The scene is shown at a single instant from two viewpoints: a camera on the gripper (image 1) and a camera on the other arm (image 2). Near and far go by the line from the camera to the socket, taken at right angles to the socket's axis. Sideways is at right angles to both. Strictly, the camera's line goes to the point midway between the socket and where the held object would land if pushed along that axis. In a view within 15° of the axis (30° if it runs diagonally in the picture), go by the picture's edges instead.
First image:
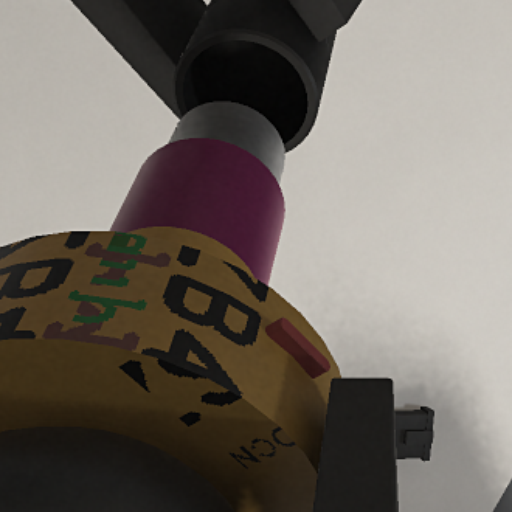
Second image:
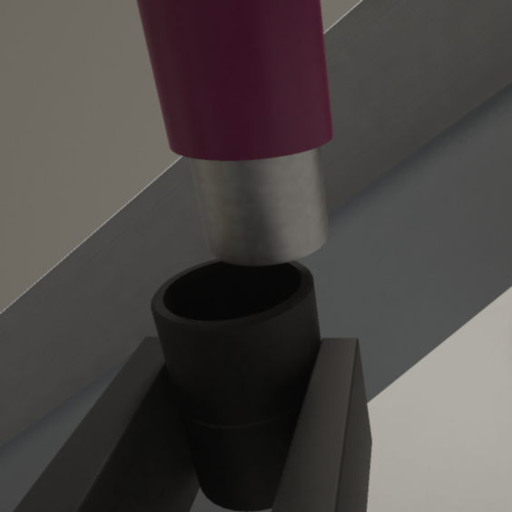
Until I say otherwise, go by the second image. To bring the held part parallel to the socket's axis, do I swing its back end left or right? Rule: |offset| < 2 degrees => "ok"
ok

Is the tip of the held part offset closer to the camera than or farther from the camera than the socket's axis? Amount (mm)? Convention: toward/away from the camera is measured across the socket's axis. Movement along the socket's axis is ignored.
1.2 mm farther

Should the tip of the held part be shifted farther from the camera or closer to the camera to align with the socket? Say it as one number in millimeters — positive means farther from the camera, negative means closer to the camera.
-1.2
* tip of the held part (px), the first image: [229, 149]
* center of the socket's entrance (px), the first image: [245, 98]
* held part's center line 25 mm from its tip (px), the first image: [189, 261]
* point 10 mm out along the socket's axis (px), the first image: [232, 135]
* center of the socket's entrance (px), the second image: [234, 285]
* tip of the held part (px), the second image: [270, 241]
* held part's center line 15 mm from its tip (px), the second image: [252, 123]
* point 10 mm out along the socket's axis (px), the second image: [220, 212]
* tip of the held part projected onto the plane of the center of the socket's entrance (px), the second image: [276, 274]
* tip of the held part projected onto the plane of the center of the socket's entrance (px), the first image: [236, 131]

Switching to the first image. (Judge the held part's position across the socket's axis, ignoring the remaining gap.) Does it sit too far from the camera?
Yes.
